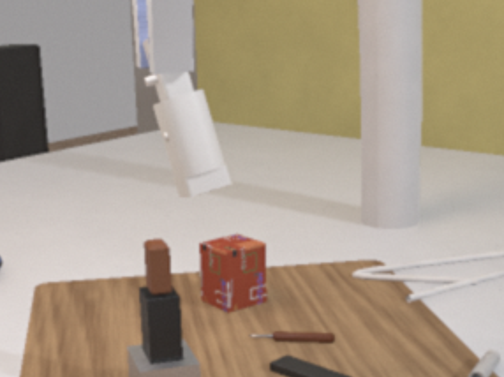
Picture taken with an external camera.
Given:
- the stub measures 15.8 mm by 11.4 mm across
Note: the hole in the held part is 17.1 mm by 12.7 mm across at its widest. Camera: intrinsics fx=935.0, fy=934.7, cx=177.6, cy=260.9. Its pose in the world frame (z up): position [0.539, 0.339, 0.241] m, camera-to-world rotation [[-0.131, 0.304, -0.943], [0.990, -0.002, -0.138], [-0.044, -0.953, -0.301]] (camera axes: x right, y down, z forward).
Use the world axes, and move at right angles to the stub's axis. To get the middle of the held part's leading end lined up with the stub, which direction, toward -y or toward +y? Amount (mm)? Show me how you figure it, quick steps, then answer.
Move to the right ≈ -27.0 mm, along [-0.14, 0.99, 0.00]
Move away from the viewer ≈ 15.7 mm, along [-0.99, -0.14, 0.00]
y: -27.0 × 0.99 + 15.7 × -0.14 = -28.9 mm
=> 28.9 mm -y
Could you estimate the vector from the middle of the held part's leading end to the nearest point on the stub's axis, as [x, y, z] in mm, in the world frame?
[-11.8, -29.0, 0.0]
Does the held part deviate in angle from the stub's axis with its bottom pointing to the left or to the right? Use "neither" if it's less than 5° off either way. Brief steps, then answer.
Bottom at [205, 190]
50 mm back along its center line: [177, 97]
If it were straight, that would be at [201, 94]
The difference has a component of 24.2 px to the left
At about 1.97 px/mm, that's 24.2 / 1.97 = 12.3 mm
Its back end leans asin(12.3 / 50) = 14° that way, so its bottom points to the right
=> Right
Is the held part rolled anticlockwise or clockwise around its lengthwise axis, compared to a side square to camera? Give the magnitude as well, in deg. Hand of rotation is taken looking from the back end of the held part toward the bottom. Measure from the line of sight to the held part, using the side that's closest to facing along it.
13° anticlockwise
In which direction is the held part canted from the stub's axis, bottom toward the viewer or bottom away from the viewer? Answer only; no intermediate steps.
Toward
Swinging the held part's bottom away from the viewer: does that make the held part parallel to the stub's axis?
Yes
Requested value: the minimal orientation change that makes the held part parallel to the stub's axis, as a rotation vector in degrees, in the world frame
[-15, 7, 0]
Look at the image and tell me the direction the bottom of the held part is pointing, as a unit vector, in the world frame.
[0.12, 0.26, -0.96]
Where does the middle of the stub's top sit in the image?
[156, 241]
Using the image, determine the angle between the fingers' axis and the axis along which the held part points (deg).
17
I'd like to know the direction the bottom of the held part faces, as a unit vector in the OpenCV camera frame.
[0.29, 0.95, 0.14]
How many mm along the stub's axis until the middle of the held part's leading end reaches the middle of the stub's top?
31.1 mm
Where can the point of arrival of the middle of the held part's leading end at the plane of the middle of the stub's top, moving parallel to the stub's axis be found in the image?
[207, 247]
